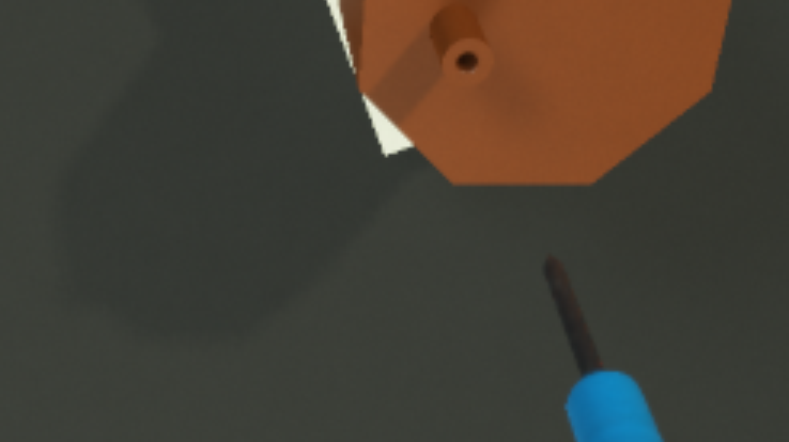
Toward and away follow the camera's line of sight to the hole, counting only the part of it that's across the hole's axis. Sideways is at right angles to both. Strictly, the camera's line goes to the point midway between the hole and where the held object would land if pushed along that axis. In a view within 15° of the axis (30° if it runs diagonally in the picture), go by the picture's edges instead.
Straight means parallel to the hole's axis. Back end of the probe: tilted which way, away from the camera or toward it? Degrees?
Toward the camera, 6°
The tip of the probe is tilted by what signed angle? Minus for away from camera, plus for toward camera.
-6°
